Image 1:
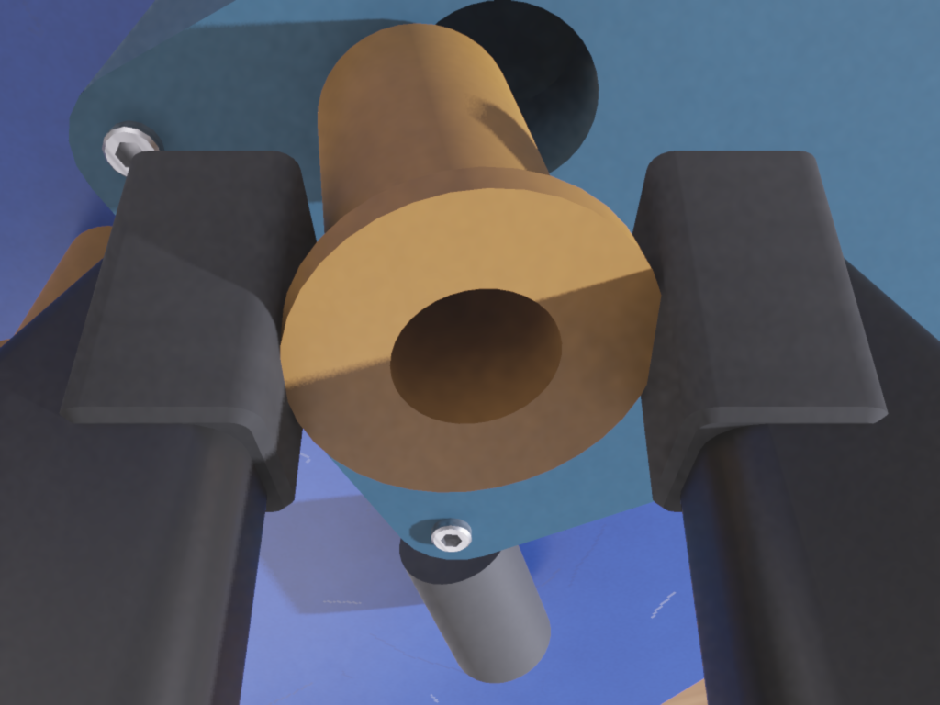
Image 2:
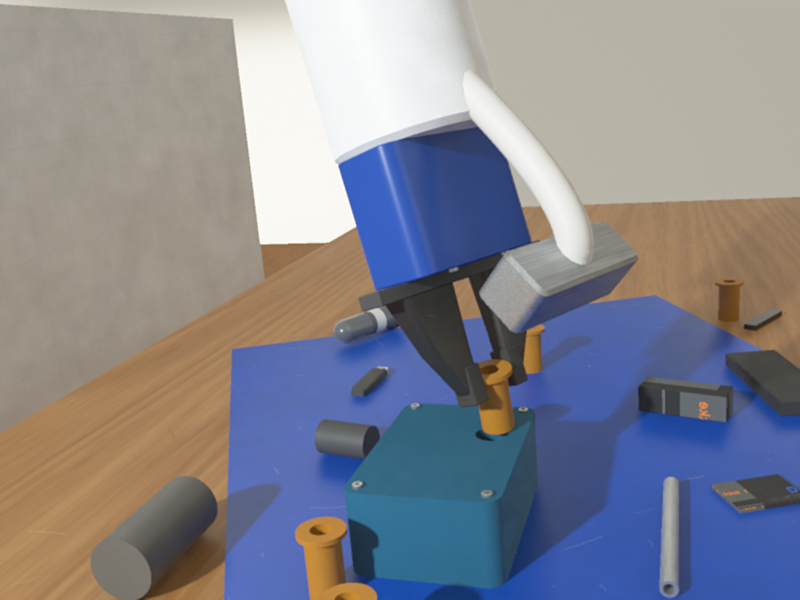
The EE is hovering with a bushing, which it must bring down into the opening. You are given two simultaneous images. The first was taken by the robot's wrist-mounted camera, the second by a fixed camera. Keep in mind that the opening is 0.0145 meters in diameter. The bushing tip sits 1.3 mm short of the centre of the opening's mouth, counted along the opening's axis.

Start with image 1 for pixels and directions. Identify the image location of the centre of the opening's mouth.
[500, 99]

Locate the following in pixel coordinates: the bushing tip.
[415, 121]

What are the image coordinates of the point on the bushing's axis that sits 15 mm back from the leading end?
[442, 226]

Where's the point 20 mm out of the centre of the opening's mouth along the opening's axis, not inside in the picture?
[508, 249]

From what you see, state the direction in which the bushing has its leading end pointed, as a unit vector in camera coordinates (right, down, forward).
[-0.16, -0.62, 0.76]

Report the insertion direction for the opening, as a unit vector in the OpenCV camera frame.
[0.00, -0.64, 0.77]

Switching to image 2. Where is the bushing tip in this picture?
[498, 425]

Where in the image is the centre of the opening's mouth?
[491, 434]

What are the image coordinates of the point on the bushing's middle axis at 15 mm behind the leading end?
[493, 396]

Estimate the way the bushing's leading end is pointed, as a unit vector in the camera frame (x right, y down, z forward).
[0.18, 0.91, 0.36]

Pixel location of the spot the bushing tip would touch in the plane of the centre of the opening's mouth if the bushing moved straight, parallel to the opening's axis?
[498, 428]

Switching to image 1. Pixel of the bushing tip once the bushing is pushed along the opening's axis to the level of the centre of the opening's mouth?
[416, 113]

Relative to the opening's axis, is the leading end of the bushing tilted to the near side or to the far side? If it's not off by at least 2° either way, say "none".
none

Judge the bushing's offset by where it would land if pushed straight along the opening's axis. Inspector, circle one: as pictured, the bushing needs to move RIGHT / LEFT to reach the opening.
Right

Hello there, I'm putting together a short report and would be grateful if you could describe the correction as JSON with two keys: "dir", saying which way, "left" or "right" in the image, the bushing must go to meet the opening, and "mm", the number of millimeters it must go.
{"dir": "right", "mm": 6.2}

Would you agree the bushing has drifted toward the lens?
No

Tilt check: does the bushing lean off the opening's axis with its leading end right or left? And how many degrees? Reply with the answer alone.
9° left
